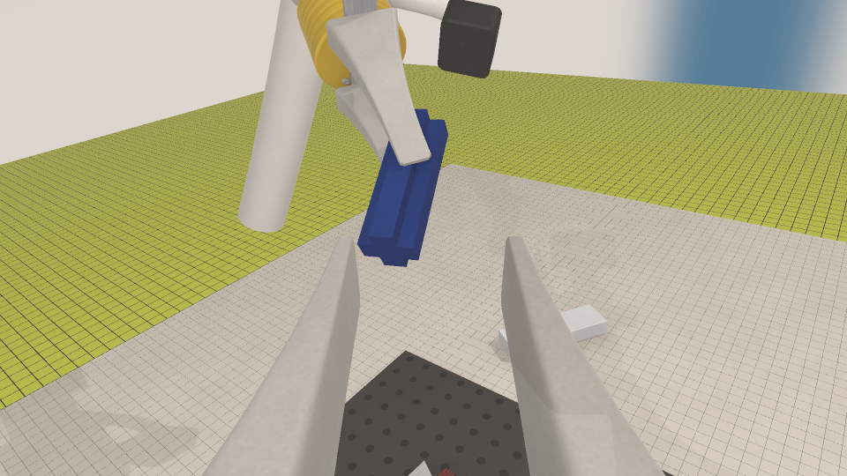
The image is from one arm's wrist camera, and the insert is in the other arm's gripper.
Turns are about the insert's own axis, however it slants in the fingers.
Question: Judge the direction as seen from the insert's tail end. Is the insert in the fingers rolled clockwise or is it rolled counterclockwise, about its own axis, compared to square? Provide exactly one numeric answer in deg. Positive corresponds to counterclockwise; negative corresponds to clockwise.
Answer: -15
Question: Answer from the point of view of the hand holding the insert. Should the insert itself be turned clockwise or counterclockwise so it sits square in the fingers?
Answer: counterclockwise
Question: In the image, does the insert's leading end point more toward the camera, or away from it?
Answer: toward
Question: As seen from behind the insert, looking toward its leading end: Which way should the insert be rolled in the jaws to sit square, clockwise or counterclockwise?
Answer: counterclockwise
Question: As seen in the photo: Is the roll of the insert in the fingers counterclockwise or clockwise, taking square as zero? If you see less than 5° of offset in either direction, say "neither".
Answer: counterclockwise
